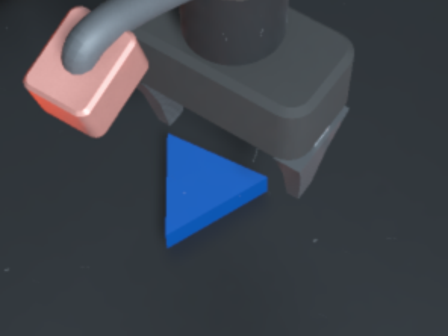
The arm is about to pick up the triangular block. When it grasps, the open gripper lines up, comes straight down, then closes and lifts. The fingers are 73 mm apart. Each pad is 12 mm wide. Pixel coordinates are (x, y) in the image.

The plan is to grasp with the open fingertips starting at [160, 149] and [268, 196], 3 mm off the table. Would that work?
Yes.
